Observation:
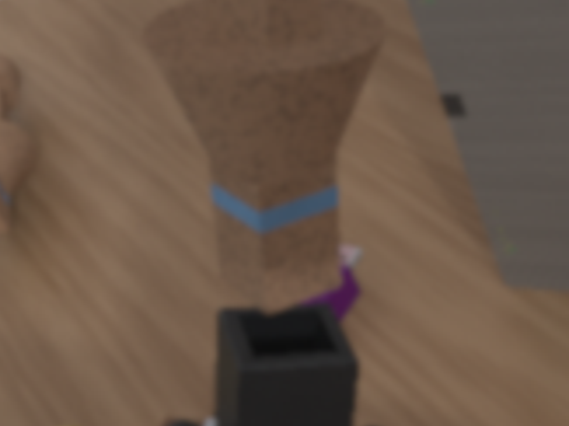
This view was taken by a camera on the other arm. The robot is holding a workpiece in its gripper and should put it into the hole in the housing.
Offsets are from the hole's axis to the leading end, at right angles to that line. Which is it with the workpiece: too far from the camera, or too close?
Too close to the camera, 2.3 mm.
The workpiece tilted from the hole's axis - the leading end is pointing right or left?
Right
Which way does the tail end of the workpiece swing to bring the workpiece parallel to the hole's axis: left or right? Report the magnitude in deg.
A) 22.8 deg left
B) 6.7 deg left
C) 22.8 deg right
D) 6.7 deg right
D
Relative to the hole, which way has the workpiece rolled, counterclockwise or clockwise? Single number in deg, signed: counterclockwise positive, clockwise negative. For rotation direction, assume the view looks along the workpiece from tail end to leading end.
+20.9
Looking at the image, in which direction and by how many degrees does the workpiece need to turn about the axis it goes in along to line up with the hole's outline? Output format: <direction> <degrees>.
clockwise 20.9
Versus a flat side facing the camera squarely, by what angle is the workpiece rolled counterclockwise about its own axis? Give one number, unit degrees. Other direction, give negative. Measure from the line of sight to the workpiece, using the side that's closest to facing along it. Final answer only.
+31.3
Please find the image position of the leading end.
[280, 284]
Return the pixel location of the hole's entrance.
[286, 332]
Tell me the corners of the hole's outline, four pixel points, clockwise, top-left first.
[236, 313], [318, 309], [339, 351], [253, 357]
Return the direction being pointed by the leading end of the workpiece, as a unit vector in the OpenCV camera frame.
[0.08, 0.84, 0.54]
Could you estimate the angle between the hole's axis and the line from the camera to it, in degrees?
59.7
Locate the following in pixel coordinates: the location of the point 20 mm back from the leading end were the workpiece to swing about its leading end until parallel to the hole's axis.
[291, 114]
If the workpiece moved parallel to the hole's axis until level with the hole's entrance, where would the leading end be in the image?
[276, 341]
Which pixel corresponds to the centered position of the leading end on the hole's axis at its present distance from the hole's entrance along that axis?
[290, 275]
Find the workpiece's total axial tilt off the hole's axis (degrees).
7.0
